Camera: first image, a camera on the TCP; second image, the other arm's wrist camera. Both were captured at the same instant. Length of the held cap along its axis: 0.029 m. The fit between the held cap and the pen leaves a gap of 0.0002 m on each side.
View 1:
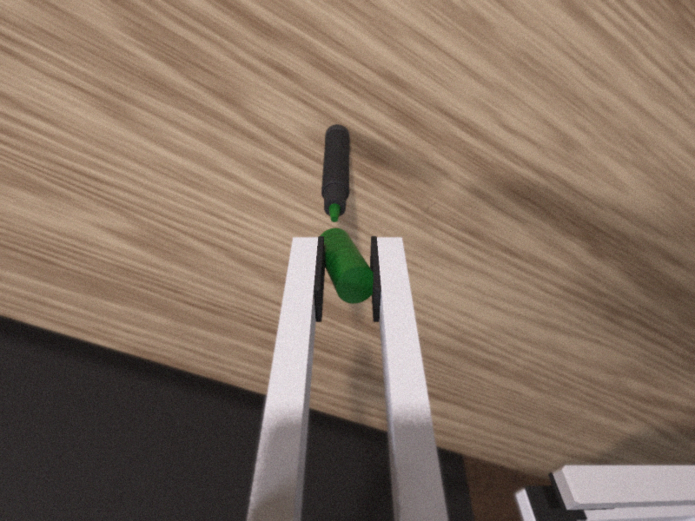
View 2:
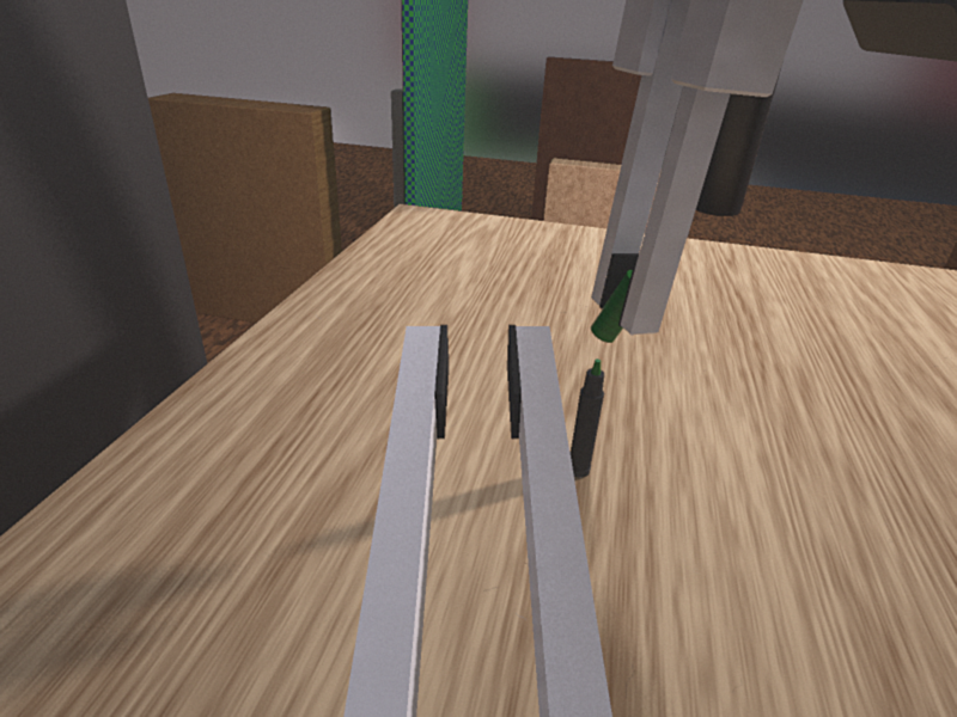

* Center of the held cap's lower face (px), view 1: (333, 243)
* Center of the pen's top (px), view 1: (334, 219)
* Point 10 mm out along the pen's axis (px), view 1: (333, 237)
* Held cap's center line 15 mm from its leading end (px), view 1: (344, 263)
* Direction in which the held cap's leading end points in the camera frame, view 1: [-0.24, -0.43, 0.87]
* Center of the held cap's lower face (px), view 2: (602, 333)
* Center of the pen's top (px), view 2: (597, 360)
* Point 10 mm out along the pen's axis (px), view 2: (601, 339)
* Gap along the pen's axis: 12.9 mm
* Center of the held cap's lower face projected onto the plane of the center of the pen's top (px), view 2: (597, 360)
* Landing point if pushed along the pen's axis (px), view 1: (334, 219)
